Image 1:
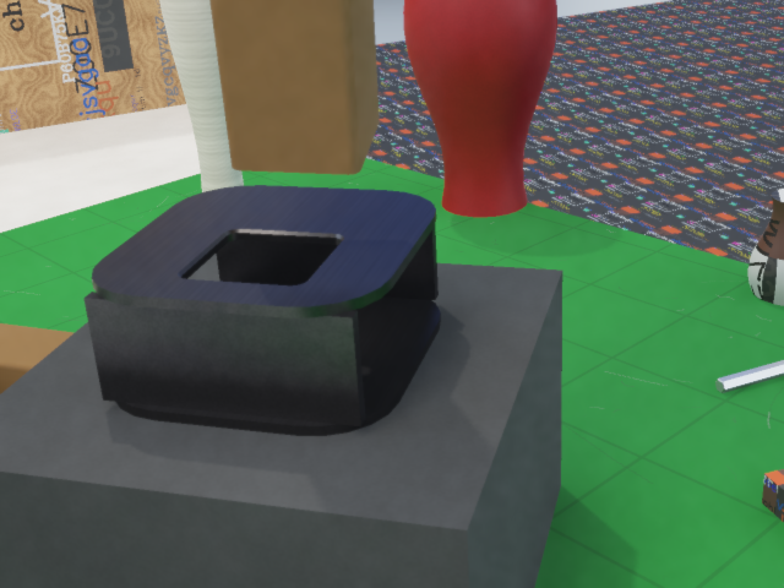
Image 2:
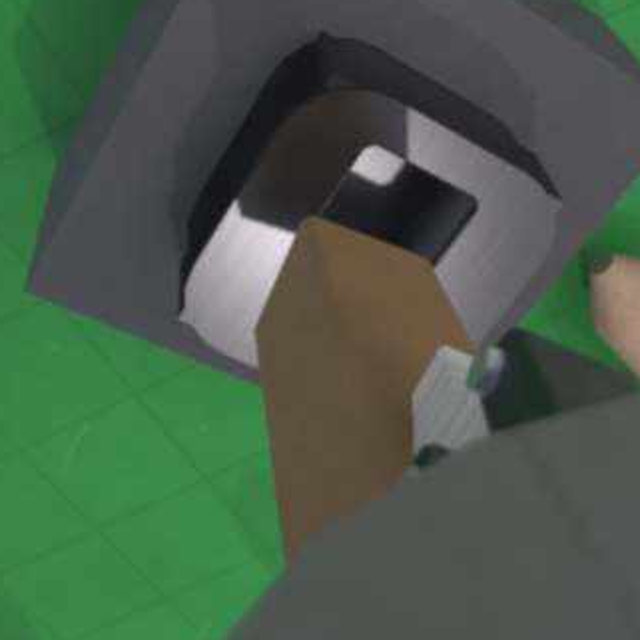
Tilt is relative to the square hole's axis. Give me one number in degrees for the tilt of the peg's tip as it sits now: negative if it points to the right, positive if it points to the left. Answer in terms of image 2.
+3.4°
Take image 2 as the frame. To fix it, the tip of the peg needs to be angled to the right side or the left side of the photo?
It needs to be angled to the right side.
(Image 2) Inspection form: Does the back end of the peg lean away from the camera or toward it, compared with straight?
The back end leans 8.8° toward the camera.
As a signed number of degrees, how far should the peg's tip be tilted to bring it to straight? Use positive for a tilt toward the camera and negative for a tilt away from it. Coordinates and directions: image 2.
+8.8°
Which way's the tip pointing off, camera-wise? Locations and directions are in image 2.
Away from the camera.
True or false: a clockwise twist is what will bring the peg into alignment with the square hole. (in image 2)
True
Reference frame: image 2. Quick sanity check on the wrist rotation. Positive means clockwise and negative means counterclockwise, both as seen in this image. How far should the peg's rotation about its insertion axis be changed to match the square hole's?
6.9°
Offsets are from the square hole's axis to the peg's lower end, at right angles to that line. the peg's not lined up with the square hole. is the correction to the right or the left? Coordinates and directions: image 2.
to the right
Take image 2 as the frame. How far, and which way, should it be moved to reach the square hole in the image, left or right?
11.9 mm right
